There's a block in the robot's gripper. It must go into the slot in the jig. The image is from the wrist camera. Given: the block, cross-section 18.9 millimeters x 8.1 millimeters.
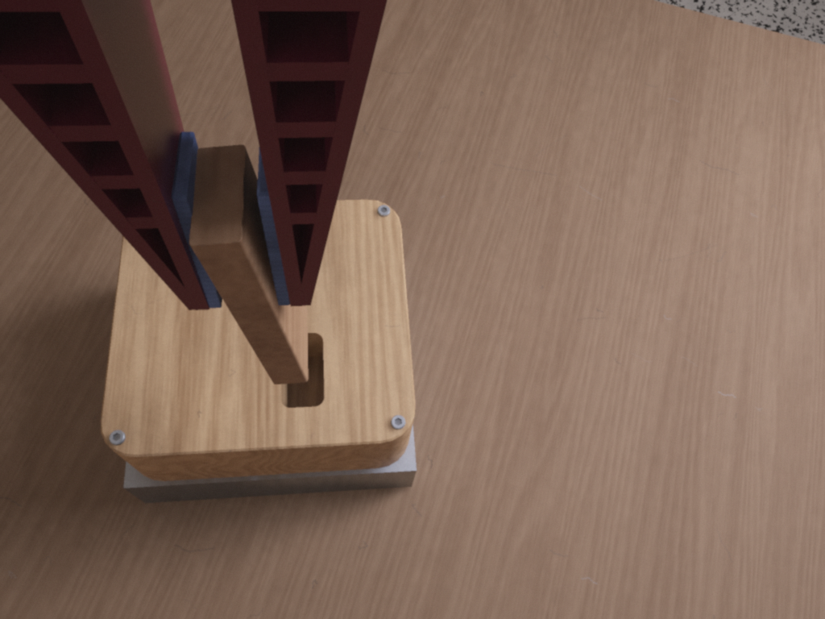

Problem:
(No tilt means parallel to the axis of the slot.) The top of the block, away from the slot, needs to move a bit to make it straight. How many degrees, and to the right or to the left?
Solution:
5° to the right

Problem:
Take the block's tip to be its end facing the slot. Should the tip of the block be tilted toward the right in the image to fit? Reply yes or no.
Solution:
no

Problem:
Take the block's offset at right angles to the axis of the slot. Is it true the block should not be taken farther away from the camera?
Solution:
No

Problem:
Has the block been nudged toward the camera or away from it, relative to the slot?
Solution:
Toward it

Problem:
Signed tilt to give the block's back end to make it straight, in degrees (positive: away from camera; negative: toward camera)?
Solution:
-2°

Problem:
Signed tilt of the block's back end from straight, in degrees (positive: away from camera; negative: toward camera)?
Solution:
+2°

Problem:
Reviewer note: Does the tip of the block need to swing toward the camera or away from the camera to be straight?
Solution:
The tip needs to swing 2° away from the camera.
